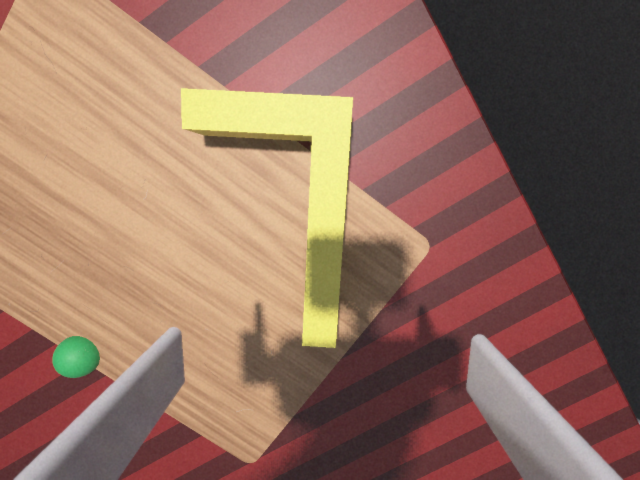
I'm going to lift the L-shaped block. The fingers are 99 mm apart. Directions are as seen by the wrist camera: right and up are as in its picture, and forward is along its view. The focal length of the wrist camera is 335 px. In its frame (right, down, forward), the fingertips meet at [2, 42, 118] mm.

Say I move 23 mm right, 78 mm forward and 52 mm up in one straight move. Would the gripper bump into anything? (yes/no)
no

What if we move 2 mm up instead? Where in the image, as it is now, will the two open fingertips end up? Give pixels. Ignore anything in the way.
[184, 348] and [467, 355]

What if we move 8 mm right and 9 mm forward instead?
[216, 347] and [479, 354]

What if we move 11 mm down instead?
[184, 386] and [467, 394]

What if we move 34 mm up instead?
[184, 260] and [467, 265]
